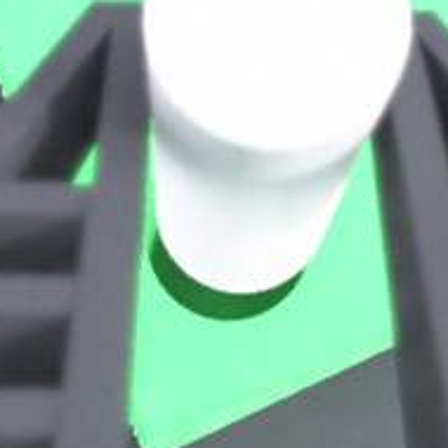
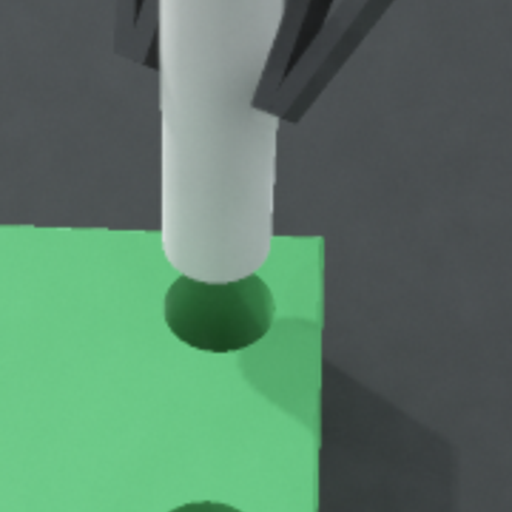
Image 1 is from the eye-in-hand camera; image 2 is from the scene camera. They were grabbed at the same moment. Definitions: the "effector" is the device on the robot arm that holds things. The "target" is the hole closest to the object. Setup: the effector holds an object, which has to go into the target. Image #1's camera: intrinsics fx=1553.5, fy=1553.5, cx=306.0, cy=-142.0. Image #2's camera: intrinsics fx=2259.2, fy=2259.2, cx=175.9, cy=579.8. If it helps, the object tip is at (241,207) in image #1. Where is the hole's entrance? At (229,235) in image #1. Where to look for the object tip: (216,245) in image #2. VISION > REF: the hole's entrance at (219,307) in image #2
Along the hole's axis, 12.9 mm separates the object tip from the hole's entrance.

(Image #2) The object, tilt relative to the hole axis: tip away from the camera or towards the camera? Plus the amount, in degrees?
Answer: 0°
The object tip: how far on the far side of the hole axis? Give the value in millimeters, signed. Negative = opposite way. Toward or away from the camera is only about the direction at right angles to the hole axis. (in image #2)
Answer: 0.3
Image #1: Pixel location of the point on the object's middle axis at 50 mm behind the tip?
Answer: (275,31)
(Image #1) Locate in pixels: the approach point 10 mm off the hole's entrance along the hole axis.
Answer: (233,214)
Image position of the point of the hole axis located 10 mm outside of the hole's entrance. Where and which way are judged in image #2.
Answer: (220,261)
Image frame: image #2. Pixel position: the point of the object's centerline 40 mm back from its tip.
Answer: (221,27)
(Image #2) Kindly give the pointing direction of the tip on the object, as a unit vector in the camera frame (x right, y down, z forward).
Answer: [0.00, 0.52, 0.85]
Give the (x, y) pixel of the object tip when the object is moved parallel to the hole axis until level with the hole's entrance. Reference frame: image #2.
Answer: (215,306)
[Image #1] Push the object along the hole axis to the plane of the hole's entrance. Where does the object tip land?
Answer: (235,235)
